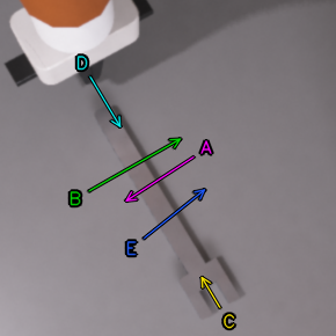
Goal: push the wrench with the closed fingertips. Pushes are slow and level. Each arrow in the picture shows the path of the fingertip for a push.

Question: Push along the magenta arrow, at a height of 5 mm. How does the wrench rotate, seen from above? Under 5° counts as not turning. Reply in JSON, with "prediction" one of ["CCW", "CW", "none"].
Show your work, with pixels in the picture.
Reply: The push goes from (193, 157) to (126, 200).
In the picture, it goes mostly left.
The center of mass is at (164, 216).
The push's line passes above the center of mass.
Pushing left, above the center of mass, turns it counterclockwise.
Answer: {"prediction": "CCW"}
